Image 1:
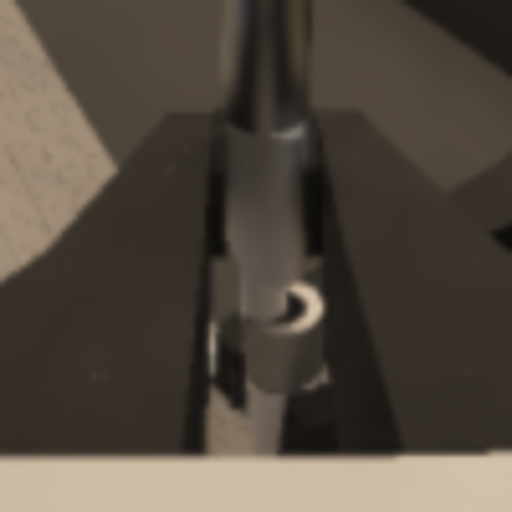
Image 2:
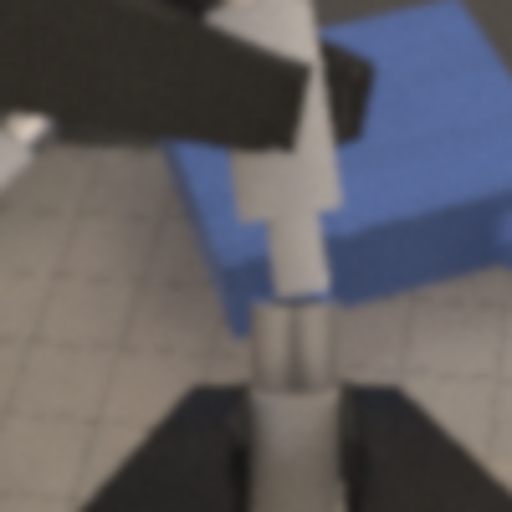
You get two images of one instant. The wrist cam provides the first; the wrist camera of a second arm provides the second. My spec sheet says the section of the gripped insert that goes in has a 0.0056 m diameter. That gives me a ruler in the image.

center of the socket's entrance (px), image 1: (281, 307)
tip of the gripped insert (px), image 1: (263, 304)
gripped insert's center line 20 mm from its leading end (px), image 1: (264, 185)
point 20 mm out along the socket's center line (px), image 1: (274, 171)
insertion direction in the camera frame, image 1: [0.06, 0.84, 0.54]
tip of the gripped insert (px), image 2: (303, 292)
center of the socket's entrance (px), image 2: (294, 301)
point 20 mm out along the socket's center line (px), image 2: (294, 115)
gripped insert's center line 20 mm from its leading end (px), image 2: (274, 110)
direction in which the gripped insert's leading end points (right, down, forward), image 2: [0.16, 0.98, 0.11]
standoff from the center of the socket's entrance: 1 mm
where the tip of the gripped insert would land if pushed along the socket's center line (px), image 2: (303, 299)
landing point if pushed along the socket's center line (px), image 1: (264, 309)
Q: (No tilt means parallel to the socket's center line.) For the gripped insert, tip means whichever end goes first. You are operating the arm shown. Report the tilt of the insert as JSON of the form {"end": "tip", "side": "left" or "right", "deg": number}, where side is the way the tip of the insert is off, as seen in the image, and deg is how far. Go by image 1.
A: {"end": "tip", "side": "left", "deg": 3}
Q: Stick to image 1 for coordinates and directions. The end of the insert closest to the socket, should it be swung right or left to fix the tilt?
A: It should be swung right.
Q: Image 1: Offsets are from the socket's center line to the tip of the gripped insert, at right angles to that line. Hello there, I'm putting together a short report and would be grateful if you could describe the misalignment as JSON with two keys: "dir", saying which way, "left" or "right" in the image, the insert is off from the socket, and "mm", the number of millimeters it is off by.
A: {"dir": "left", "mm": 2}
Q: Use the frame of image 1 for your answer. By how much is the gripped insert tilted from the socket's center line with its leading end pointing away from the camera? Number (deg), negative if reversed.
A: +9
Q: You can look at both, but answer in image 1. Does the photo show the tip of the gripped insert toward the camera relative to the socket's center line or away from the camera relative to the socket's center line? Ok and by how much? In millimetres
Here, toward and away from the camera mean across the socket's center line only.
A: 0 mm
